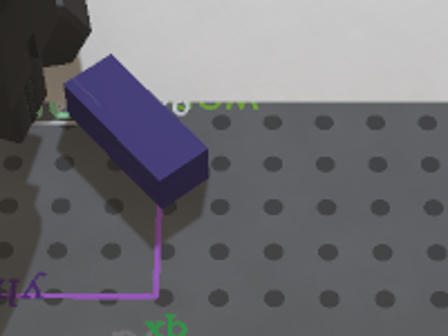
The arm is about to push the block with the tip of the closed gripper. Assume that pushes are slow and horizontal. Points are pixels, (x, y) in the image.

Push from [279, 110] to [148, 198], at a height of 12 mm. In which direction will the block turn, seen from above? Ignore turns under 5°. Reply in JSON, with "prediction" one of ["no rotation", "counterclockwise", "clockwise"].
{"prediction": "clockwise"}
